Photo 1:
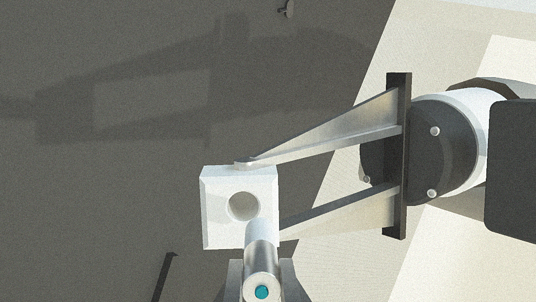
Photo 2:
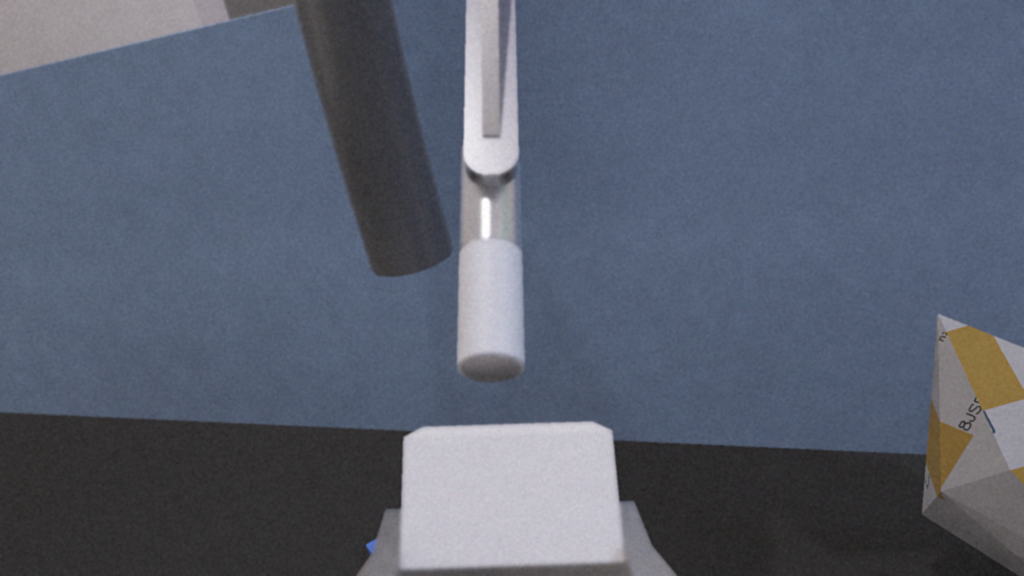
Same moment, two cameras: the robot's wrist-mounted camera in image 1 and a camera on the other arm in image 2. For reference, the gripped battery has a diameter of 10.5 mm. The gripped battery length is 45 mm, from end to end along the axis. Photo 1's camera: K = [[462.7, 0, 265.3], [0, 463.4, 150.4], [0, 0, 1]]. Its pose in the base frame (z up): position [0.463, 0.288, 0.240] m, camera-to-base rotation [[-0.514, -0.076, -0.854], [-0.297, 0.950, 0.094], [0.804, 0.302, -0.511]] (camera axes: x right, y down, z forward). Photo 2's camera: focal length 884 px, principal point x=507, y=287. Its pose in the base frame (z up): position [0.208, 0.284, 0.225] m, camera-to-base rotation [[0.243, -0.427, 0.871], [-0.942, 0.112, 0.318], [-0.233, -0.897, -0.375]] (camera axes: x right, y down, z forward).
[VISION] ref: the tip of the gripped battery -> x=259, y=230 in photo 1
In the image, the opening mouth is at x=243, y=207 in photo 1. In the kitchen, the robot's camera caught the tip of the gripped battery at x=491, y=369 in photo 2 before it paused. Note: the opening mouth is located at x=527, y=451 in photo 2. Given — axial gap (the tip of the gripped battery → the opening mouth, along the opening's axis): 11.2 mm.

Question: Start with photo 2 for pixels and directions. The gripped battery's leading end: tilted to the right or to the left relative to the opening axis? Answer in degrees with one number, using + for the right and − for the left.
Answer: -1
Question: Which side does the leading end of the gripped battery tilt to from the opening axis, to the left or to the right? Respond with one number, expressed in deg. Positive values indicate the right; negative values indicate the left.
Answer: -1
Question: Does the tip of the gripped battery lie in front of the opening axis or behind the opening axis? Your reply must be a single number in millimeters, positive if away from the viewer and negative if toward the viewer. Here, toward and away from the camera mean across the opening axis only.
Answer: -6
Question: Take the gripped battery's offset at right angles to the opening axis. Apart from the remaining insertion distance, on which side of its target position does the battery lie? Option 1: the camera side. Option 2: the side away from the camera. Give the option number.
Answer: 1
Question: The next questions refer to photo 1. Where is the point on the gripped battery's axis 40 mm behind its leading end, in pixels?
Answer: x=261, y=283
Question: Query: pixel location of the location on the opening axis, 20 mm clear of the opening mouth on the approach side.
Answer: x=241, y=226
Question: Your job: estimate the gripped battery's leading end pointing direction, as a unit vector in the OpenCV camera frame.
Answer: [-0.02, -0.19, 0.98]
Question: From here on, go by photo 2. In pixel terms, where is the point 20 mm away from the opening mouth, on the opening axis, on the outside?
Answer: x=522, y=336
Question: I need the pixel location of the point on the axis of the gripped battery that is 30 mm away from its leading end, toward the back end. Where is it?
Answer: x=490, y=212
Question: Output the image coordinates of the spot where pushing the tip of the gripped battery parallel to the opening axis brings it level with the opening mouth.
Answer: x=492, y=438
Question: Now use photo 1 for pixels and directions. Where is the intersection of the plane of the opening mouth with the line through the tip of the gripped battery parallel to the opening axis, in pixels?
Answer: x=259, y=219
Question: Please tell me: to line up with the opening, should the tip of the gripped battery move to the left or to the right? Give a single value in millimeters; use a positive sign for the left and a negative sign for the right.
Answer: +6
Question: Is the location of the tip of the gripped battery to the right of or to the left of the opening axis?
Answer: Right
